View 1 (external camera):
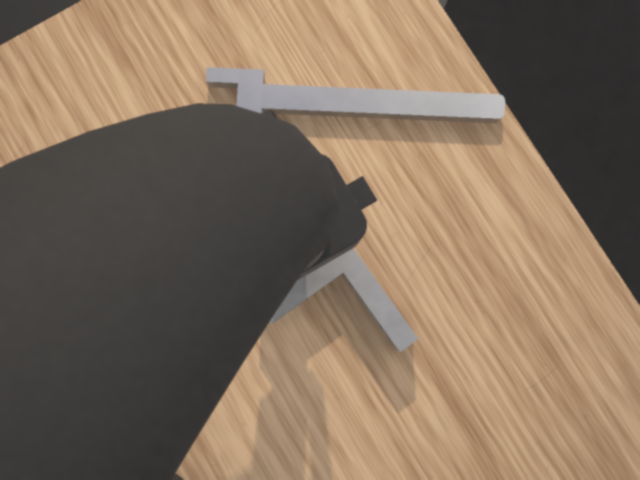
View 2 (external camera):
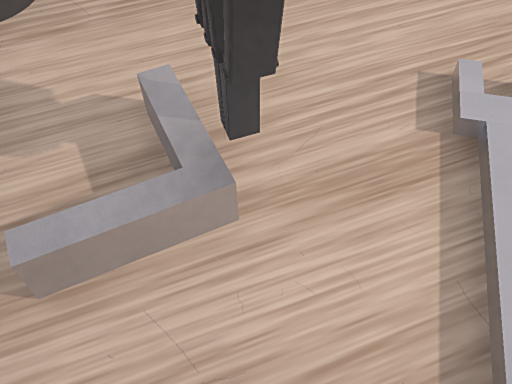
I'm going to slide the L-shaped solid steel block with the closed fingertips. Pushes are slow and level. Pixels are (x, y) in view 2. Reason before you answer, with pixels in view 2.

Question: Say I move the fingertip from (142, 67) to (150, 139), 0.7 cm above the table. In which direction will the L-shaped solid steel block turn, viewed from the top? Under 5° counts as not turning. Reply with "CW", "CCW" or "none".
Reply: Center of mass: (153, 181)
The line of the push goes through the center of mass.
That leaves almost no lever to turn it.
Answer: none
